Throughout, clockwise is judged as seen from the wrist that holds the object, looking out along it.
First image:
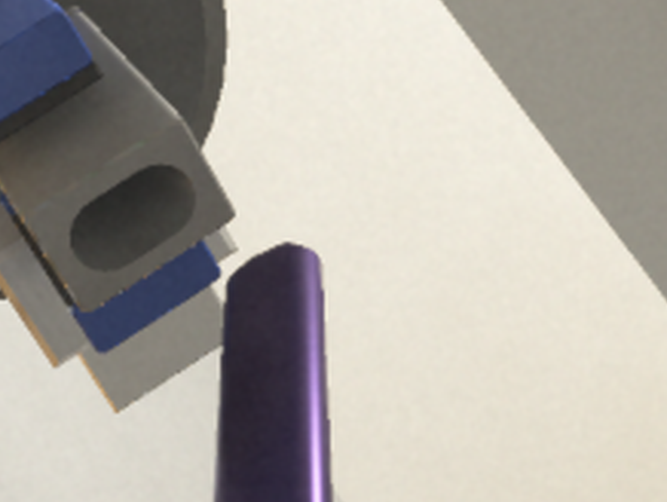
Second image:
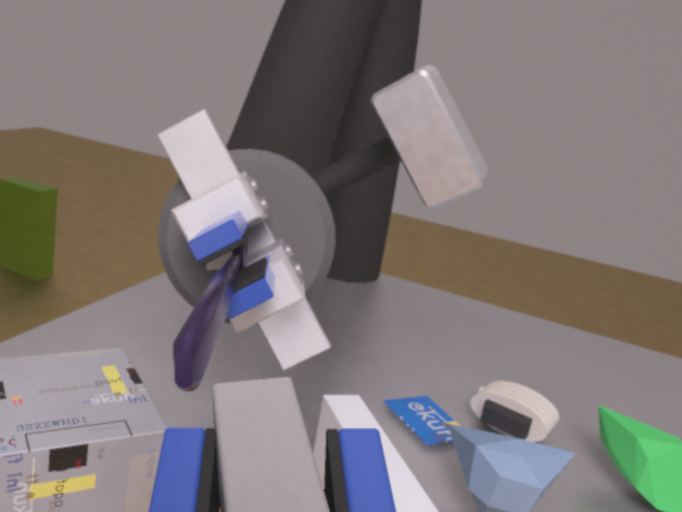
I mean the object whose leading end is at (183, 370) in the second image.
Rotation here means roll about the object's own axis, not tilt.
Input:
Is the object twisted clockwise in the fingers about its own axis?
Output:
No
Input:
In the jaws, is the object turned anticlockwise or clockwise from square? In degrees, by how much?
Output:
27° anticlockwise
